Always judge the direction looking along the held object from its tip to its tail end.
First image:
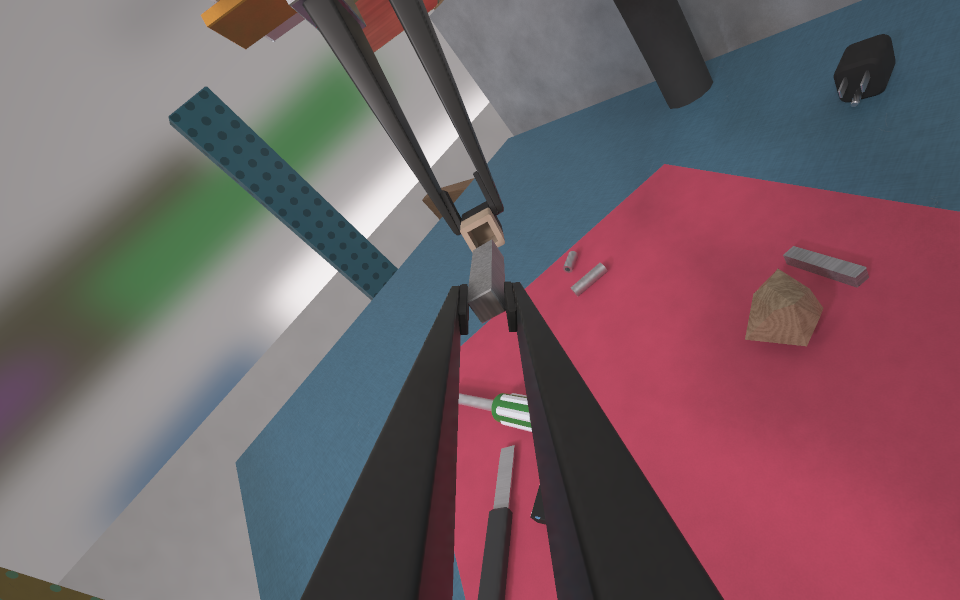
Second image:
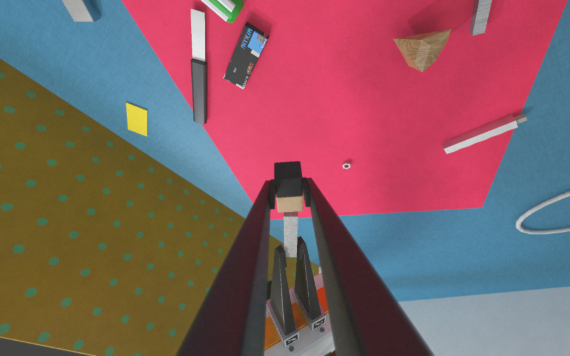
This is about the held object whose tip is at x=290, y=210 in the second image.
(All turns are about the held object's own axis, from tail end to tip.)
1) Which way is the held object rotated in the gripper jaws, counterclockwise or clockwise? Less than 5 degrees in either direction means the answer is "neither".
clockwise

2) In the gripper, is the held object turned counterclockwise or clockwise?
clockwise
